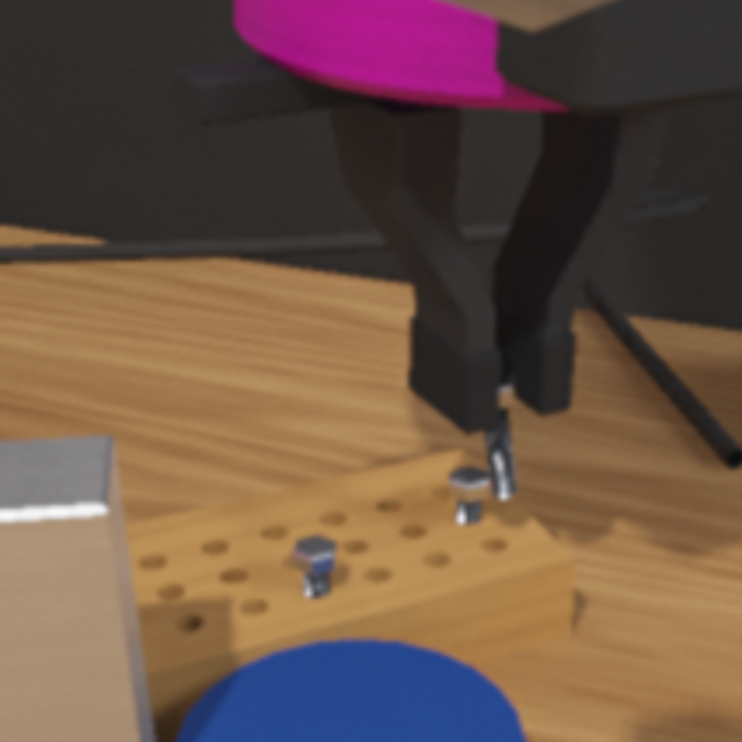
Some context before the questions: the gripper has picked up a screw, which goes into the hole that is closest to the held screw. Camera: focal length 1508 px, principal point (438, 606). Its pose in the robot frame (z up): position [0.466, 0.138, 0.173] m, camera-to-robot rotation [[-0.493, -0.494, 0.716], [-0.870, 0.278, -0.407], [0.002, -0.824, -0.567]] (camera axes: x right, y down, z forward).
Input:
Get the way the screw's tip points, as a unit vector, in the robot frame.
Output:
[0.00, -0.15, -0.99]
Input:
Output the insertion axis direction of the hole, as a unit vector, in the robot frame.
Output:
[0.00, 0.00, -1.00]
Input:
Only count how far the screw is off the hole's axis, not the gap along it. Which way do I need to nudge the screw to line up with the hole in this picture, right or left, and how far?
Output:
Left, 2 mm
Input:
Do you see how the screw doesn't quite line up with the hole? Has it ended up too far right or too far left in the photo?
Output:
It's ended up too far right.
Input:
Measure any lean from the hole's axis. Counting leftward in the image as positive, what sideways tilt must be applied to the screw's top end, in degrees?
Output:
-7°
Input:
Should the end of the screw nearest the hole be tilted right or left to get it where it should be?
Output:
left
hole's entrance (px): (494, 545)
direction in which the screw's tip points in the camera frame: [0.12, 0.77, 0.62]
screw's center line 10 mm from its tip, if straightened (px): (505, 444)
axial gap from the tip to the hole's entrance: 12 mm
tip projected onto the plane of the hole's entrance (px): (502, 544)
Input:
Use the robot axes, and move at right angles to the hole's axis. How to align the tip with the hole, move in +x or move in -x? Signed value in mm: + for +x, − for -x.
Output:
1
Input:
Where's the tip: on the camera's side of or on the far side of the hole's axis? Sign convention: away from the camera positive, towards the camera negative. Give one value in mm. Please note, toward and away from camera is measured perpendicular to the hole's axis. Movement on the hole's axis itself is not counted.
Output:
0
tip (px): (504, 491)
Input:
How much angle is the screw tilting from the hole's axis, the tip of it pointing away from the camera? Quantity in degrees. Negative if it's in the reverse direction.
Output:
5
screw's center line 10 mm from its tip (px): (499, 447)
